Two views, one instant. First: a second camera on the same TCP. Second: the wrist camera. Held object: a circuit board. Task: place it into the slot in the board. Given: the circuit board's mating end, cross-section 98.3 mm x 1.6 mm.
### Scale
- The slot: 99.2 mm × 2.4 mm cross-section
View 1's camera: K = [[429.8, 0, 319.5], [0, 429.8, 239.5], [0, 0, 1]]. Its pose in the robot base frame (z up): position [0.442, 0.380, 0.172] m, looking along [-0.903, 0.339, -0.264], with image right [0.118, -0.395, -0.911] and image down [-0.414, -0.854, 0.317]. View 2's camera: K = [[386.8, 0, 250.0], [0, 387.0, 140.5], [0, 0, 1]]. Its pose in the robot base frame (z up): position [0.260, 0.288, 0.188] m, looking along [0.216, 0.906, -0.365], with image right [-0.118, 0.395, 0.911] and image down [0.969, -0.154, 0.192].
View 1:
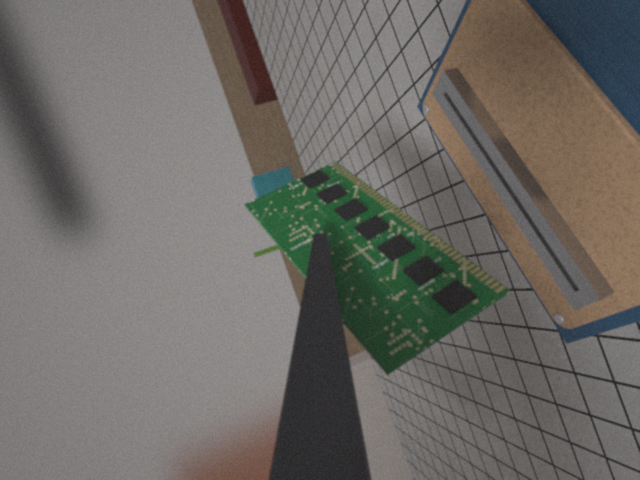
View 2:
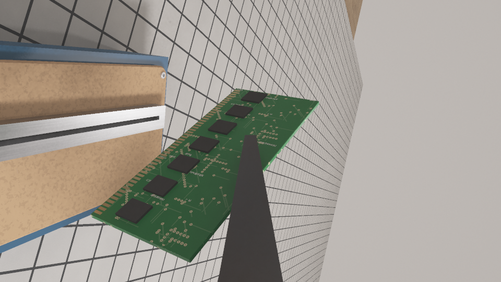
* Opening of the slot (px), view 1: (504, 181)
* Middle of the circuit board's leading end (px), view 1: (405, 213)
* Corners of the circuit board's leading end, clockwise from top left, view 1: (339, 163), (503, 284), (502, 287), (339, 166)
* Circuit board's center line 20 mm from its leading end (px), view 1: (363, 236)
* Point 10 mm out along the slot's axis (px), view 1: (484, 188)
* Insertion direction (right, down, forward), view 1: [0.91, -0.32, 0.26]
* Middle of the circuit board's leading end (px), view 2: (177, 140)
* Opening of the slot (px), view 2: (97, 127)
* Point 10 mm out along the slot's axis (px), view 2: (113, 131)
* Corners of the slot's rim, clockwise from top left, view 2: (0, 140), (157, 115), (157, 119), (1, 146)
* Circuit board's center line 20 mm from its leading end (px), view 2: (212, 150)
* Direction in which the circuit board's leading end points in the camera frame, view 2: [-0.84, -0.20, 0.50]
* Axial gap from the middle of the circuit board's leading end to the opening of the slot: 44.9 mm
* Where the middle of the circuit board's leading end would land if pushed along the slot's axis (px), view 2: (99, 123)
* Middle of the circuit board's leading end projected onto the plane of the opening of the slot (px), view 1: (499, 181)
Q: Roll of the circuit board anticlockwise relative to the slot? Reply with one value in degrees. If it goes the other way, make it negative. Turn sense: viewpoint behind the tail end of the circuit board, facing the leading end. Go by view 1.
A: 27.1
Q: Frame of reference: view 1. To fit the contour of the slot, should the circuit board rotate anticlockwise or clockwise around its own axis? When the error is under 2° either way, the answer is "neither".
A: Clockwise
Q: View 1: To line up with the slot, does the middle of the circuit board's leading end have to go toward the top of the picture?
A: No
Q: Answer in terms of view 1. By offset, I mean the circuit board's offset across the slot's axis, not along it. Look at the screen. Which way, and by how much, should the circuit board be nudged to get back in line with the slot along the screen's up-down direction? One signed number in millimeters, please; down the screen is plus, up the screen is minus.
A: +1.0 mm
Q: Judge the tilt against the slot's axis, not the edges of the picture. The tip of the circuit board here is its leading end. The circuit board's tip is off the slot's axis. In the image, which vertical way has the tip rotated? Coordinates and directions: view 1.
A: Up
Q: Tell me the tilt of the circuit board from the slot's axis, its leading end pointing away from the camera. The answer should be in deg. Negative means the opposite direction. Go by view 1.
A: 2.0
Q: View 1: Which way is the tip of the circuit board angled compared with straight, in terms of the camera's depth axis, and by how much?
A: Away from the camera, 2.0°
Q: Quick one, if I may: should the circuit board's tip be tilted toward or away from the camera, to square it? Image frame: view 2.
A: Toward
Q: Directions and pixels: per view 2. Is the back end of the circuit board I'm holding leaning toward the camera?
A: Yes.
